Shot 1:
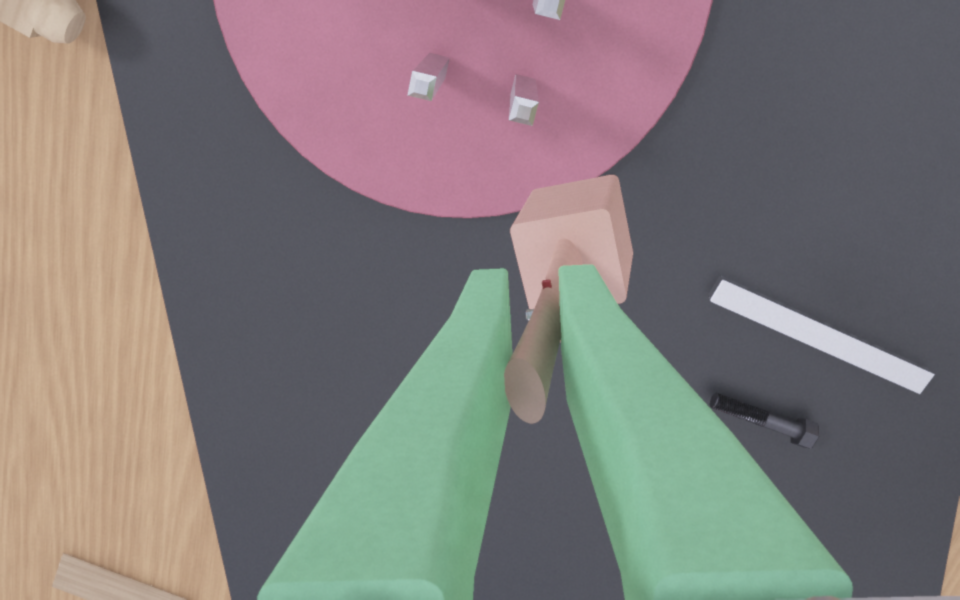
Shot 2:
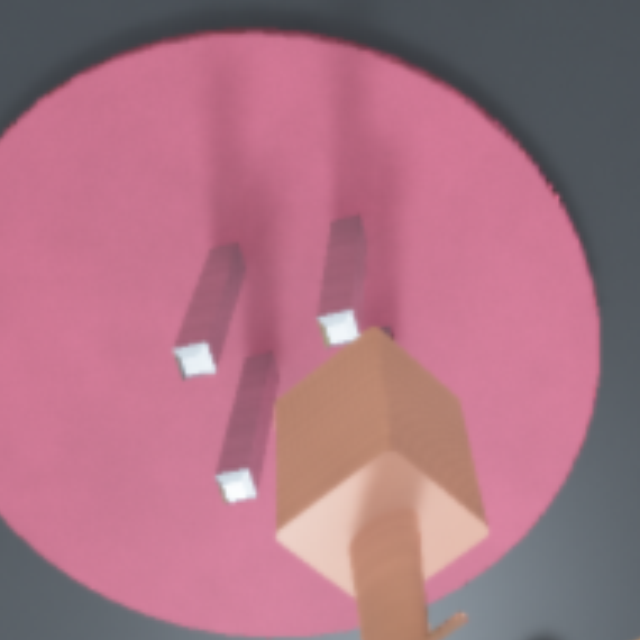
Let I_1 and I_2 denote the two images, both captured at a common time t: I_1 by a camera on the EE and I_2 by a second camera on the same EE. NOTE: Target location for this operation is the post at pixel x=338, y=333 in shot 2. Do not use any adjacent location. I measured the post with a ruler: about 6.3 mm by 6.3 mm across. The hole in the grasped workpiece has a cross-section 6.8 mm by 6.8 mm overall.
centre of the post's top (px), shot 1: (523, 112)
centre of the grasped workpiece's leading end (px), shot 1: (582, 223)
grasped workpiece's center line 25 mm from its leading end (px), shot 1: (566, 268)
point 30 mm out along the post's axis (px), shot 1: (524, 136)
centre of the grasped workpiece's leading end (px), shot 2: (368, 402)
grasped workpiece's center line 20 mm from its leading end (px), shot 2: (381, 515)
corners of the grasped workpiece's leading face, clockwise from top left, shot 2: (270, 403), (373, 322), (464, 401), (363, 477)
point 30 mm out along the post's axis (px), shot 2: (327, 429)
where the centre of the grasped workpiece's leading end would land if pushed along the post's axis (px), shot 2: (376, 245)
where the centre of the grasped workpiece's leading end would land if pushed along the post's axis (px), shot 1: (568, 166)
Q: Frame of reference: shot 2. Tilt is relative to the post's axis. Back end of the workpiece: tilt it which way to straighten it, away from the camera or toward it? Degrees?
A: Toward the camera, 8°
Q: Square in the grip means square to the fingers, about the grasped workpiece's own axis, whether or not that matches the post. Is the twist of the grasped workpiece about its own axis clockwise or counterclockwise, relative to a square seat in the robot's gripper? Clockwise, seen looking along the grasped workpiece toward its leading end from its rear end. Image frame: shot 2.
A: counterclockwise
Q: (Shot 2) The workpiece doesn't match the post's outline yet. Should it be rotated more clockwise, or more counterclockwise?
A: It should be rotated more clockwise.
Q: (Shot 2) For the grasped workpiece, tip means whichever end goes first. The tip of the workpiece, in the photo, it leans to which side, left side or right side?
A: left
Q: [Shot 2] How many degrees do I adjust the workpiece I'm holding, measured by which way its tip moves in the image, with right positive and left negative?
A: 7°
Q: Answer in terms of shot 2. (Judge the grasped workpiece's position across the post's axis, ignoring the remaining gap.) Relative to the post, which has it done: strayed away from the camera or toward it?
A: toward
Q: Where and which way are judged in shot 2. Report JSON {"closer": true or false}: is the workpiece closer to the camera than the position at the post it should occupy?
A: {"closer": true}
